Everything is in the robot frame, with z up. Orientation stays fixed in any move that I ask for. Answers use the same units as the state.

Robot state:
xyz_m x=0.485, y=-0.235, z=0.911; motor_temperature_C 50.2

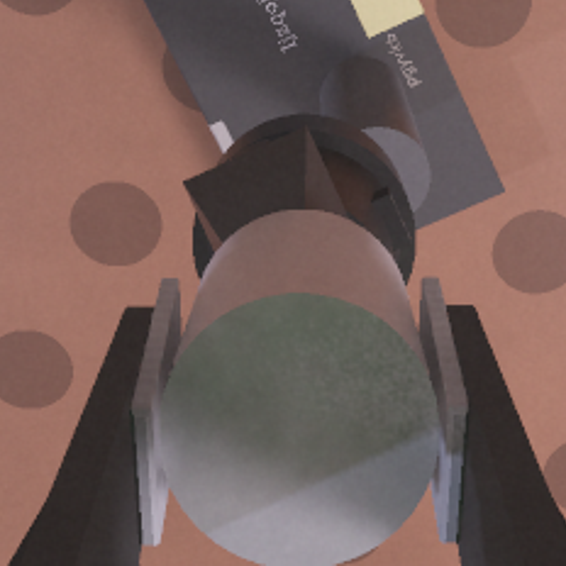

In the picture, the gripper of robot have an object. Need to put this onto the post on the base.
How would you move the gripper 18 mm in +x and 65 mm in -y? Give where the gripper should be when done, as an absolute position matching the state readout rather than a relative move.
x=0.503, y=-0.300, z=0.911

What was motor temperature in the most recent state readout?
50.2 C
